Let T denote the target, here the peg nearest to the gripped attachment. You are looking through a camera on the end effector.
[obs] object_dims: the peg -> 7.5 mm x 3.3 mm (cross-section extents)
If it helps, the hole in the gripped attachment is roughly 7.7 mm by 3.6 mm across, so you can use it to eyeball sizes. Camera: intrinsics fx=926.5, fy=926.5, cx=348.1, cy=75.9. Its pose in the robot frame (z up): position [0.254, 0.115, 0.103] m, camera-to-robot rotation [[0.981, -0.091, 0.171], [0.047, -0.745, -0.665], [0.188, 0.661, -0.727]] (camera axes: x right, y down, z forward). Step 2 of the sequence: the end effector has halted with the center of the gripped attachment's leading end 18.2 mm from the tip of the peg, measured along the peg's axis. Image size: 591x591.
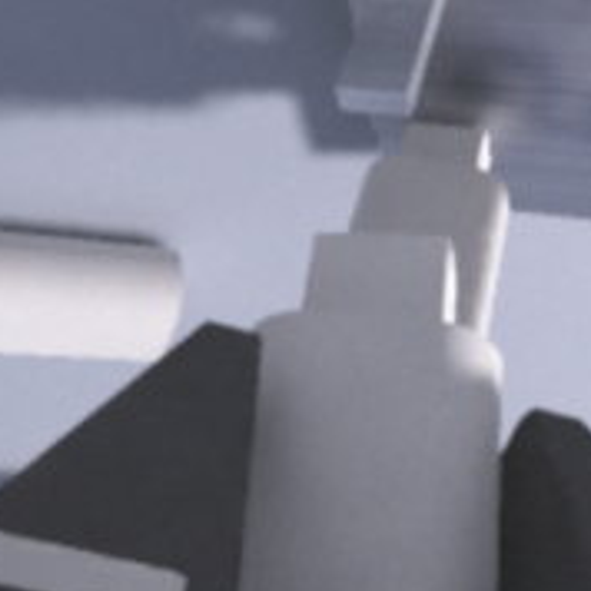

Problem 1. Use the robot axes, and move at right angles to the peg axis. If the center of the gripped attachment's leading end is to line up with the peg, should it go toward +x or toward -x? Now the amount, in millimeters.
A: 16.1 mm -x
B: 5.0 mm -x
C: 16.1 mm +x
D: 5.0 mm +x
B
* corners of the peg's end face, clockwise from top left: [335, 87], [407, 92], [410, 115], [340, 109]
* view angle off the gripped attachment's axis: 58 degrees
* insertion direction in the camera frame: [0.26, -0.70, 0.67]
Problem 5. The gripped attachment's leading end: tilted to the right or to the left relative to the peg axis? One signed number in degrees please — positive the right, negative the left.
-7
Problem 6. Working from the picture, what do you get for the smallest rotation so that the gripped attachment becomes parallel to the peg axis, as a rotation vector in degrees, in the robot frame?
[0, -7, -1]
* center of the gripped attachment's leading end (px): [386, 256]
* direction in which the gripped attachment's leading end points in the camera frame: [0.13, -0.73, 0.67]
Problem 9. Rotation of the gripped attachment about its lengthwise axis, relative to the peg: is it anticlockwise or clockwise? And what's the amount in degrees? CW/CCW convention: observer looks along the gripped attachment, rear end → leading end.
clockwise, 2 degrees
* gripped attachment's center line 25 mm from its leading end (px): [348, 568]
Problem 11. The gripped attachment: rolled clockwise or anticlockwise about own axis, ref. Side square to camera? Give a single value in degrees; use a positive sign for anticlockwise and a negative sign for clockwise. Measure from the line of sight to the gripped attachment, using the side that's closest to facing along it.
+9
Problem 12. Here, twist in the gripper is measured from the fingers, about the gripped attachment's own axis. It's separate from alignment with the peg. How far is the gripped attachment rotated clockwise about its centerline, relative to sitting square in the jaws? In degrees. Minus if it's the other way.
-24
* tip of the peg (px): [373, 101]
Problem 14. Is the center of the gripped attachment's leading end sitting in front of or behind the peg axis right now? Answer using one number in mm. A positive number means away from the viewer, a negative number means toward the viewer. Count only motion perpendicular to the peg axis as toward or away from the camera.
-2.0
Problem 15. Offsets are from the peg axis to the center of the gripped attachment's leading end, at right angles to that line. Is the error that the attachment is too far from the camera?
No
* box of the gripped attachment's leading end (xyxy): [314, 229, 455, 282]
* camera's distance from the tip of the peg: 9.4 cm
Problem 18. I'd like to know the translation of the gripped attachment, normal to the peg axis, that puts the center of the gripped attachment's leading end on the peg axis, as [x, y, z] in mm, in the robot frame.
[-5.0, -1.2, -2.5]
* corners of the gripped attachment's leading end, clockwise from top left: [314, 229], [451, 234], [455, 282], [326, 276]
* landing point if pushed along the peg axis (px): [428, 104]
